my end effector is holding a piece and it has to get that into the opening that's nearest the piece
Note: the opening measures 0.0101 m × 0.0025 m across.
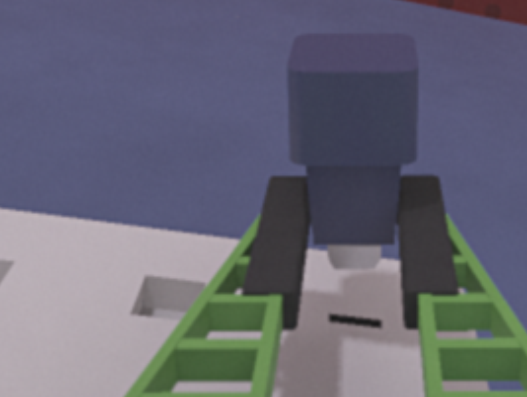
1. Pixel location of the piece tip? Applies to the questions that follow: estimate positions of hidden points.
x=354, y=266
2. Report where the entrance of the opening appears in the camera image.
x=355, y=320
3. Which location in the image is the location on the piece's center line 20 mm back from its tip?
x=354, y=167
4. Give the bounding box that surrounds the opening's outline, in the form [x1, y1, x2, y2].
[328, 313, 382, 328]
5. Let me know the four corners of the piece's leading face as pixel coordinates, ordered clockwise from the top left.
x=334, y=264, x=374, y=264, x=374, y=269, x=334, y=269
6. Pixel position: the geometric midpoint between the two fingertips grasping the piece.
x=354, y=192
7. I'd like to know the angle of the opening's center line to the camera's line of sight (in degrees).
53
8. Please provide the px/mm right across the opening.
5.3
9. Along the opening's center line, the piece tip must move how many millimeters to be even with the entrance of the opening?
11.9 mm
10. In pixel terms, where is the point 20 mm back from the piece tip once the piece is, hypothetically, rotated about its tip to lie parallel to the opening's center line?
x=372, y=168
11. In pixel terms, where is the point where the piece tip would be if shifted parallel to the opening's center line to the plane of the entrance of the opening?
x=344, y=322
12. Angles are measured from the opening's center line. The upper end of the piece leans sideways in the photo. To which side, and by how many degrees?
Left, 10°
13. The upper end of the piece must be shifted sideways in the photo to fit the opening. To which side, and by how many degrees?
Right, 10°
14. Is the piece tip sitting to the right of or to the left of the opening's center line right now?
Left
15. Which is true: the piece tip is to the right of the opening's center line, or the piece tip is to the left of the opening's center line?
Left
